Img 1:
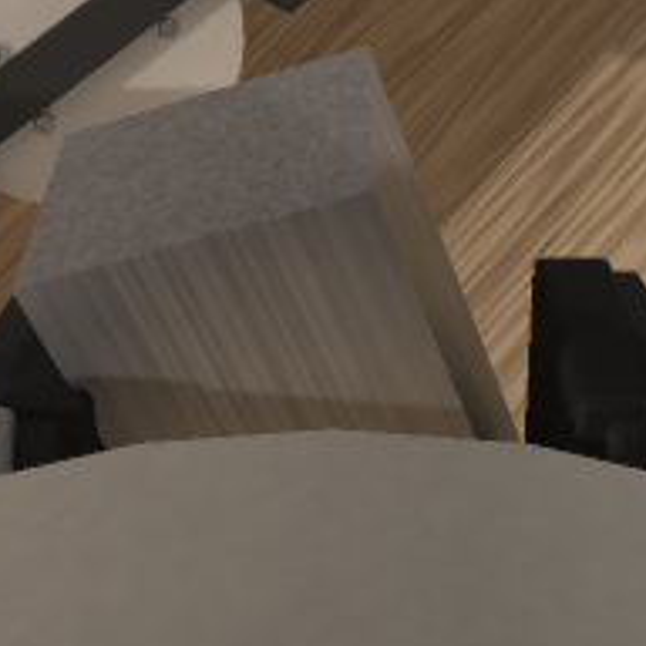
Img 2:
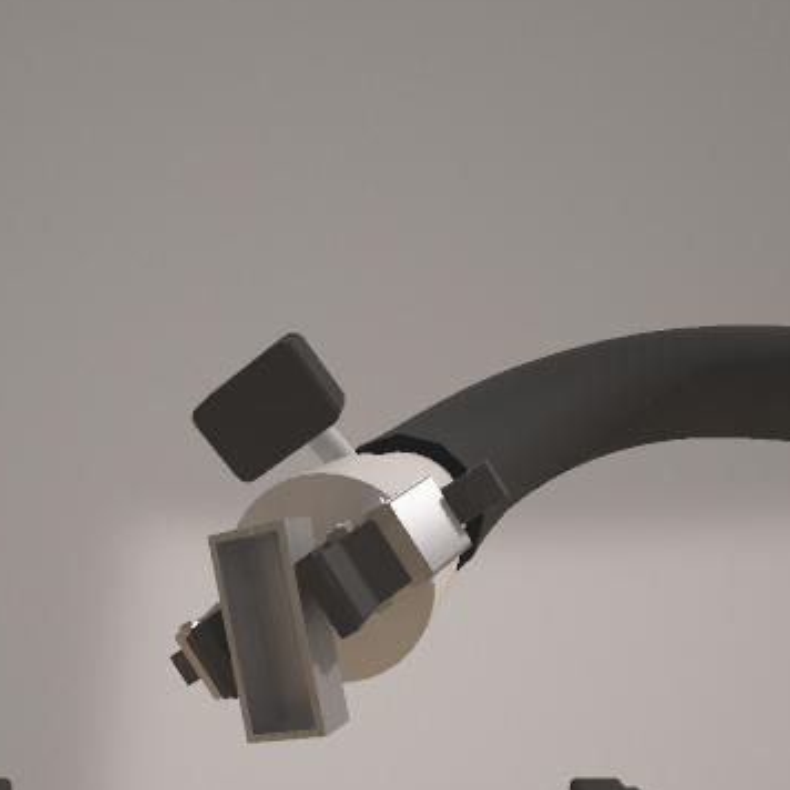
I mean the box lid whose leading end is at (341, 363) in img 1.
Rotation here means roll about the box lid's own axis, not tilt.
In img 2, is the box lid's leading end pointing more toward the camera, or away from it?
Toward
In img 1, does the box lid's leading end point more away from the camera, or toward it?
Away
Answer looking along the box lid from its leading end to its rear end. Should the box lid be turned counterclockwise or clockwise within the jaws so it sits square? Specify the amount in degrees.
Counterclockwise, 19°
